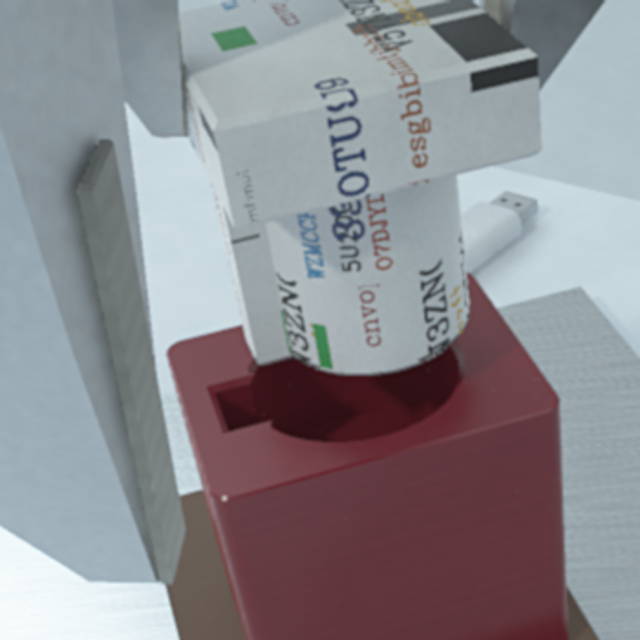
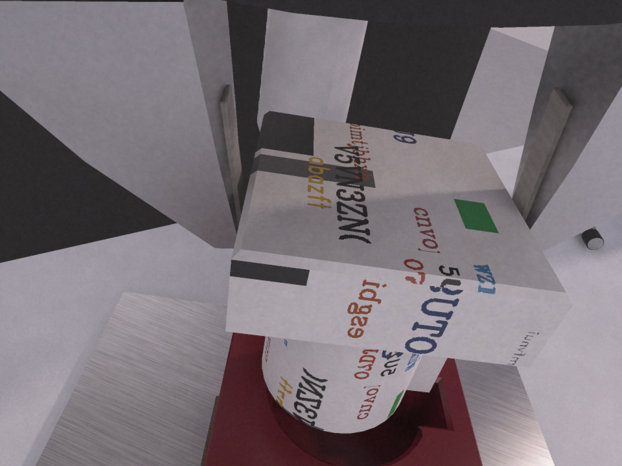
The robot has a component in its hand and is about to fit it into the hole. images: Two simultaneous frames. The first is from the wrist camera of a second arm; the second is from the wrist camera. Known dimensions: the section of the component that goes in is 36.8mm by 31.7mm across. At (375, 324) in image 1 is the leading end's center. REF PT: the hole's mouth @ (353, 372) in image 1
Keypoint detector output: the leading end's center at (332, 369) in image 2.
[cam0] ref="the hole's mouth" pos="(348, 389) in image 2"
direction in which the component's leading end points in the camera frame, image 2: [-0.16, 0.78, 0.60]
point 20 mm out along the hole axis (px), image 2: (367, 332)
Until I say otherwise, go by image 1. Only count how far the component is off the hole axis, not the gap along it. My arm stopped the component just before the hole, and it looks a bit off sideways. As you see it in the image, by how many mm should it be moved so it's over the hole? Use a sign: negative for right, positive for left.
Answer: +4.8 mm
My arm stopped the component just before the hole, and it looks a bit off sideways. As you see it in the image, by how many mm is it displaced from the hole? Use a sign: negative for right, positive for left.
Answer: -4.8 mm
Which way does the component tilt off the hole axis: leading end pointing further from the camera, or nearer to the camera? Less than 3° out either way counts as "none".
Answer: none
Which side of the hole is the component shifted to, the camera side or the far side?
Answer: The far side, 1.8 mm.
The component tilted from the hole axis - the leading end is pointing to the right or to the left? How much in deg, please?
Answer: 0°
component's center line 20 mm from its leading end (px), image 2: (352, 306)
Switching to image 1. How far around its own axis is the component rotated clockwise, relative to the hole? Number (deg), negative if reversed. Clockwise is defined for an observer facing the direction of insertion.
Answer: -1
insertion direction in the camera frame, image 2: [-0.16, 0.79, 0.59]
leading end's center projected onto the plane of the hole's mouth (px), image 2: (326, 390)
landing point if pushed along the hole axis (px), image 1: (380, 362)
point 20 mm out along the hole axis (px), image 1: (336, 268)
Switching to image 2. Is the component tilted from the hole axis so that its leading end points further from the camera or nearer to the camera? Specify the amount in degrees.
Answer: further, 1°
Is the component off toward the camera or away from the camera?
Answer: toward the camera
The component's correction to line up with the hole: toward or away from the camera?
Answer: Away
